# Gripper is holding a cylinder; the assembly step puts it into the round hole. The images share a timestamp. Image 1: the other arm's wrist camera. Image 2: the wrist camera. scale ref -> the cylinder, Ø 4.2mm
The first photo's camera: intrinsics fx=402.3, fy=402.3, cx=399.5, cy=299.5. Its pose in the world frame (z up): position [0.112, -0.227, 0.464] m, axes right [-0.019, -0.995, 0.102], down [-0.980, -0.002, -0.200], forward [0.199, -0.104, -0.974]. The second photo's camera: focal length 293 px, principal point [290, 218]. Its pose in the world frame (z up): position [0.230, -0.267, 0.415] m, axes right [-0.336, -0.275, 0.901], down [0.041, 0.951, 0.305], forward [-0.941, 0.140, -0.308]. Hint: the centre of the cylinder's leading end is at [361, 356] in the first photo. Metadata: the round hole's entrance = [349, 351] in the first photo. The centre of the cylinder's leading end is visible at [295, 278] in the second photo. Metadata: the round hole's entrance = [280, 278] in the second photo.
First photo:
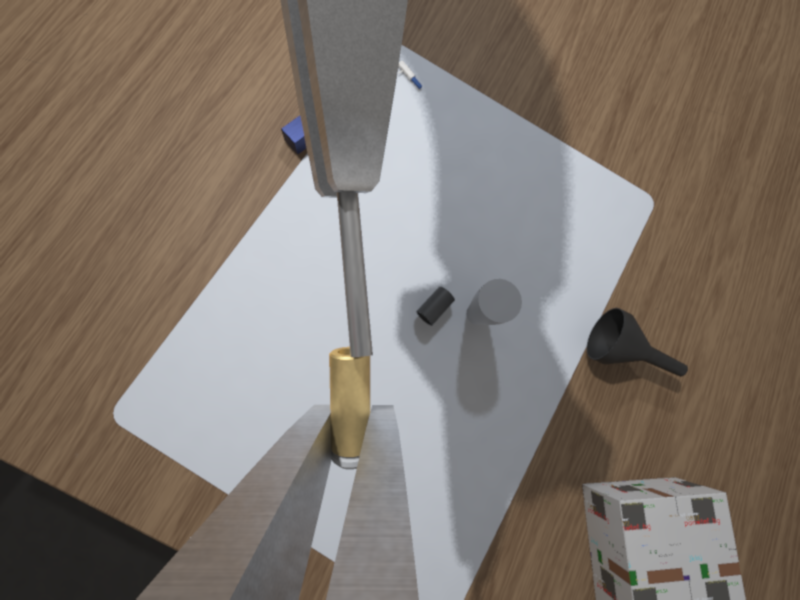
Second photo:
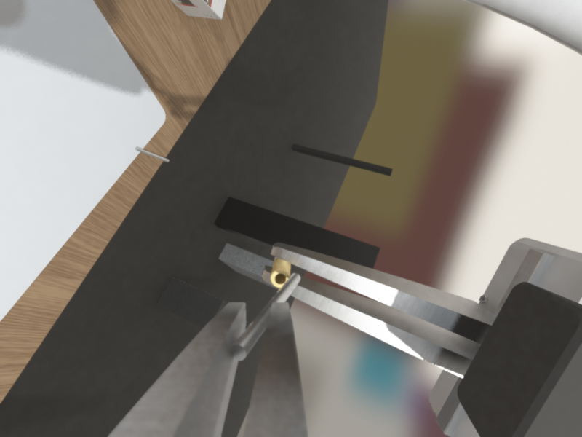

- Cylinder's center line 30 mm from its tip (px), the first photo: [348, 202]
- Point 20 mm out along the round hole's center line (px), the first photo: [348, 251]
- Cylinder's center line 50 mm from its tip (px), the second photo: [242, 346]
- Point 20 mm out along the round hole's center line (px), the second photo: [277, 299]
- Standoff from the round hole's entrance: 0.7 mm
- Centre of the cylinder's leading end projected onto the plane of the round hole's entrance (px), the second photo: [295, 277]
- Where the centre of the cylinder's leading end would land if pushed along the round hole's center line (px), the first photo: [361, 360]

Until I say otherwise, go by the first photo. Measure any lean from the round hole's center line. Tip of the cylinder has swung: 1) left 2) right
2

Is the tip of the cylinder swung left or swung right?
It's swung right.

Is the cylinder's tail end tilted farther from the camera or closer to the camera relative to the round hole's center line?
Farther

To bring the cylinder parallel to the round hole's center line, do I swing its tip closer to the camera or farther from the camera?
Farther

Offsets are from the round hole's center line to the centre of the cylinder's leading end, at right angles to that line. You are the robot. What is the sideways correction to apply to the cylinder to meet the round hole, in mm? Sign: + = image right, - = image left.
-2.3 mm

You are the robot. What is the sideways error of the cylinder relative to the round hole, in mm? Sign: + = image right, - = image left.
+2.3 mm

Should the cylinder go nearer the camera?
No

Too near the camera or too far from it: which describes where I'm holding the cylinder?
Too near the camera.
